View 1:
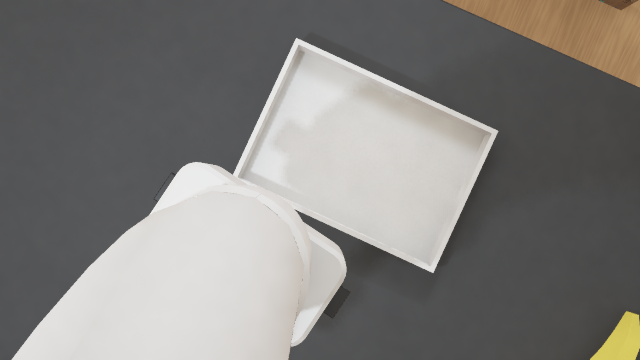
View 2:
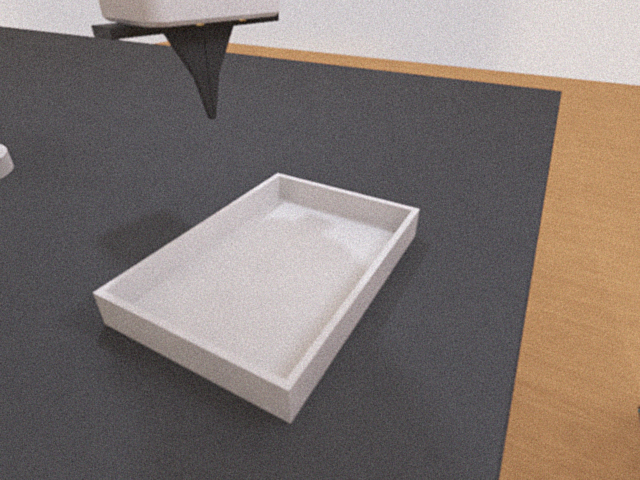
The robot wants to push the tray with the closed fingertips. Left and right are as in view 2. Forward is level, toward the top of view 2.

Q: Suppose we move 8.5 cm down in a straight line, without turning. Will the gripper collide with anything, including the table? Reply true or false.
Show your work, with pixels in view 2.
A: Path of the gripper's tip: (212, 118) to (225, 218)
Height above the table: 7.9 cm to -0.6 cm
After 7.9 cm, a finger hits the table at (223, 211).
Answer: true
